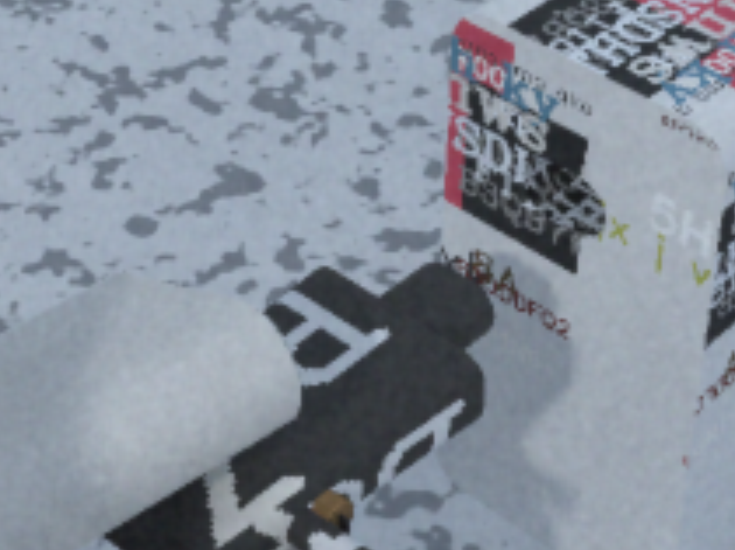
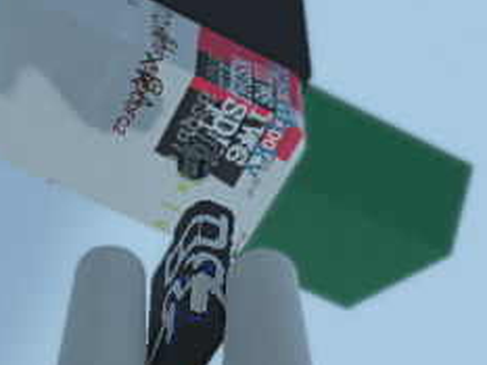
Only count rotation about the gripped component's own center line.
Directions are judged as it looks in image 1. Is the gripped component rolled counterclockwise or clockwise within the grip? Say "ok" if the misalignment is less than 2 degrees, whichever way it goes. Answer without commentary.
Clockwise
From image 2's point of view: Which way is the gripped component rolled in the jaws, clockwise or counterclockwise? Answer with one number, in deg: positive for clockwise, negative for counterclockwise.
+25
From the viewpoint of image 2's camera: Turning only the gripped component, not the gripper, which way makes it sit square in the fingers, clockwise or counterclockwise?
Counterclockwise
